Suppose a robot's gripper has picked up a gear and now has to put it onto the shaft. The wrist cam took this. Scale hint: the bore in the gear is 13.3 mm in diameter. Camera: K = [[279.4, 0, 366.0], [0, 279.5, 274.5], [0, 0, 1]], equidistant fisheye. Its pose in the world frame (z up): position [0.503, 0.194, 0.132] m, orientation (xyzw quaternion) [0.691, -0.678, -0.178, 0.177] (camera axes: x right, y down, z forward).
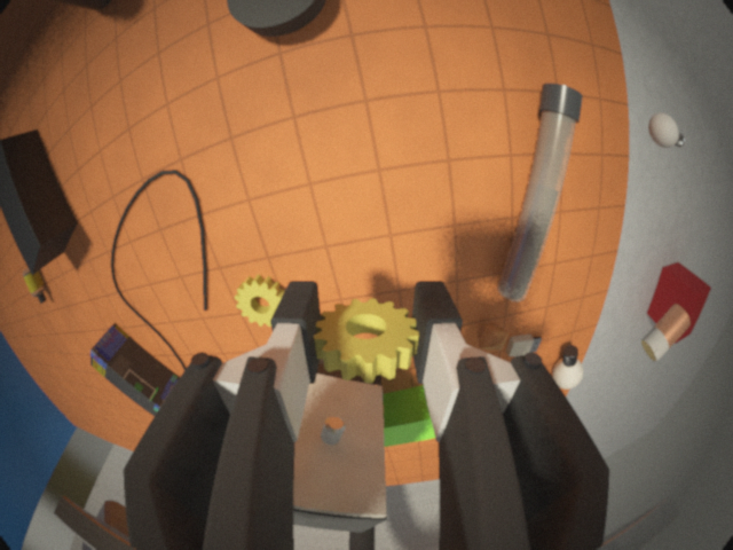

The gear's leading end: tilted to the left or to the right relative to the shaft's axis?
Right

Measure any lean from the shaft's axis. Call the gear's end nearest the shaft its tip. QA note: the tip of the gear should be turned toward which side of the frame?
Left

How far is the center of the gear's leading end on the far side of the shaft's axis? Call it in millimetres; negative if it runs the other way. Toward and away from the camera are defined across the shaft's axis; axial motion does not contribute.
-1

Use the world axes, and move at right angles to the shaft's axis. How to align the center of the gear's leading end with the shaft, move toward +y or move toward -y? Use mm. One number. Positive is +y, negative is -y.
-1

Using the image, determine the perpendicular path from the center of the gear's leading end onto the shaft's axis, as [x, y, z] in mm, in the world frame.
[-0.2, -0.6, -0.6]

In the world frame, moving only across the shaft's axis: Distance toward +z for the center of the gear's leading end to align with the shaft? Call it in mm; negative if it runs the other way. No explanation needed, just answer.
-1

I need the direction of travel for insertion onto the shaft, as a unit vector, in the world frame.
[-0.97, 0.25, 0.00]

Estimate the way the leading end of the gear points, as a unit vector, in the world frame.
[-1.00, -0.02, 0.04]
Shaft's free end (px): (336, 422)
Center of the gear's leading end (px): (366, 345)
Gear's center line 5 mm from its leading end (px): (366, 334)
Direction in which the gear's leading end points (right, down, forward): [0.00, 0.89, 0.45]
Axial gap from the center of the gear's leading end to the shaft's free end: 55 mm
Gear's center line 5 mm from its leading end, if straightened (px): (370, 334)
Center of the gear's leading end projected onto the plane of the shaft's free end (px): (334, 423)
